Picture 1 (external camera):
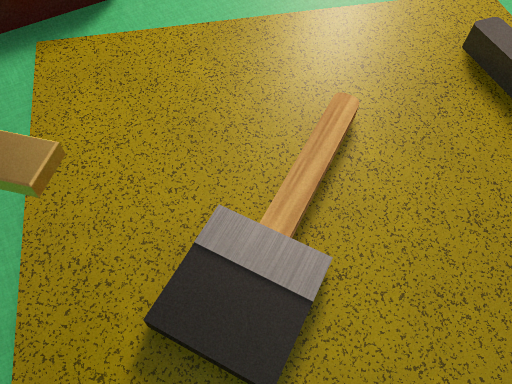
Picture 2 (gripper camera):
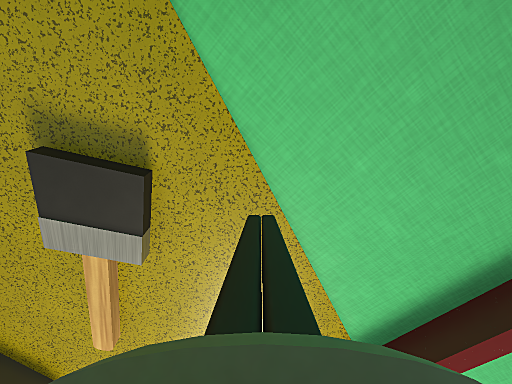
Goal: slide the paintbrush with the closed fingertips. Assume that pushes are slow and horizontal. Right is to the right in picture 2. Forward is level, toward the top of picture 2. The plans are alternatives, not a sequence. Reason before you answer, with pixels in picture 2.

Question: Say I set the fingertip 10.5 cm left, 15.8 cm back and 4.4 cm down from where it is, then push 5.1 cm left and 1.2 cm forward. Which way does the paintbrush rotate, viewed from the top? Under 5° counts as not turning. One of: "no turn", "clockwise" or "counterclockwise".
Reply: Center of mass: [99, 247]
Path: [146, 339] to [87, 330]
Looking along the push, its line passes 10.0 cm left of the center of mass.
Pushing on the left turns it clockwise.
Answer: clockwise

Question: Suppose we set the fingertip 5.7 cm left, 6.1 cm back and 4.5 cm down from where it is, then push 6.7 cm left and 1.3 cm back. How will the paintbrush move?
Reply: Center of mass: [99, 247]
Path: [184, 257] to [99, 269]
Looking along the push, its line passes 2.0 cm left of the center of mass.
Pushing on the left turns it clockwise.
Answer: It slides, and turns clockwise by about 30° (seen from above).
